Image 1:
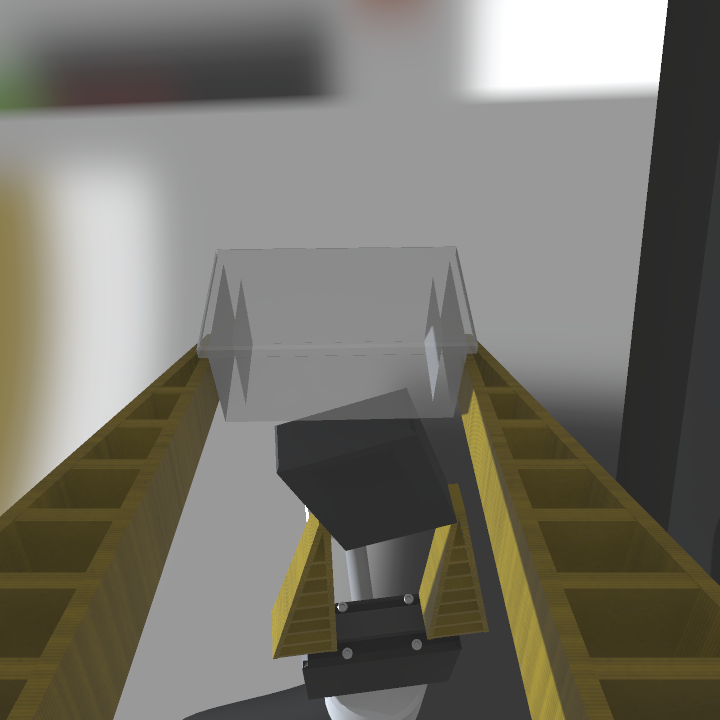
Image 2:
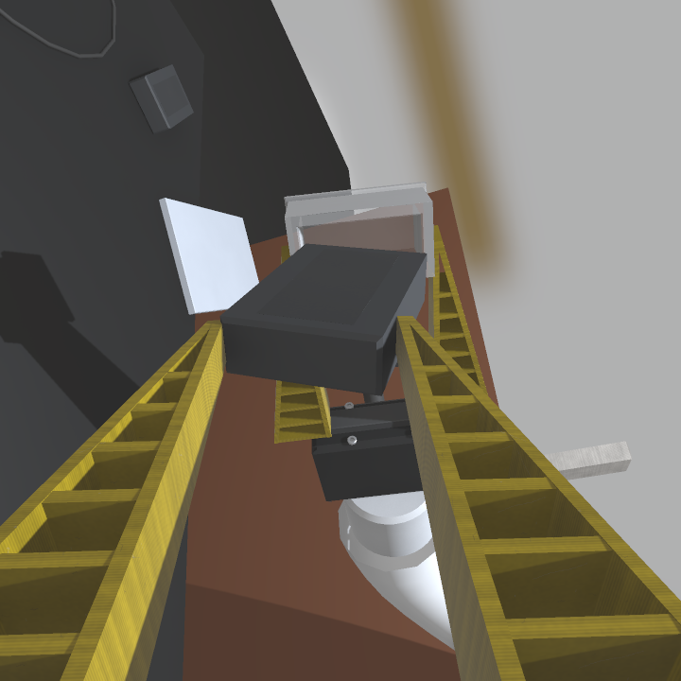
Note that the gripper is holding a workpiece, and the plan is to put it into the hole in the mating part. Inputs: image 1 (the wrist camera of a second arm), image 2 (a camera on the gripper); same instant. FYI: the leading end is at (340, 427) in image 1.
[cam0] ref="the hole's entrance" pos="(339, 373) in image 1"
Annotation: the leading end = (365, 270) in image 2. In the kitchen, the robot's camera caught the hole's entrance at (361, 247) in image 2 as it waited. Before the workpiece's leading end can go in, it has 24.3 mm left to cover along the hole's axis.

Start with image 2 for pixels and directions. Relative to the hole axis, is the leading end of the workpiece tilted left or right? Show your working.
Leading end at (365, 270)
50 mm back along its center line: (317, 333)
If it were straight, that would be at (377, 337)
The difference has a component of 58.9 px left
At about 3.82 px/mm, that's 58.9 / 3.82 = 15.4 mm
Its tail end leans asin(15.4 / 50) = 18° that way, so its leading end points right
Answer: Right

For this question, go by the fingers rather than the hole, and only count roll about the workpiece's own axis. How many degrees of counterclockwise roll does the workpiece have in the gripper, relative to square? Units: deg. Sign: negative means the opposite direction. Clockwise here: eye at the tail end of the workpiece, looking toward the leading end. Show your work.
Across its leading end, its midline runs from (311, 265) to (422, 275)
Square in the fingers, that would run from (311, 265) to (422, 275)
So it's rolled about 0°
Answer: 0

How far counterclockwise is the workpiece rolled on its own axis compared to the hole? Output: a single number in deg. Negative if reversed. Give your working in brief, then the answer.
Across its leading end, its midline runs from (311, 265) to (422, 275)
Matched to the hole, that would run from (311, 270) to (422, 270)
So it's rolled about 5° clockwise
Answer: -5

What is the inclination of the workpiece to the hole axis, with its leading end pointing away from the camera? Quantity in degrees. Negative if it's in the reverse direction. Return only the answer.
4
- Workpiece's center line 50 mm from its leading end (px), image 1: (387, 501)
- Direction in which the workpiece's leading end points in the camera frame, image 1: [-0.30, -0.59, -0.75]
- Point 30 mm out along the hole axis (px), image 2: (366, 276)
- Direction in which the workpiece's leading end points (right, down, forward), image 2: [0.29, -0.43, 0.85]
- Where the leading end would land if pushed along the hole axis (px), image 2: (361, 247)
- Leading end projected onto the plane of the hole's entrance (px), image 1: (339, 372)
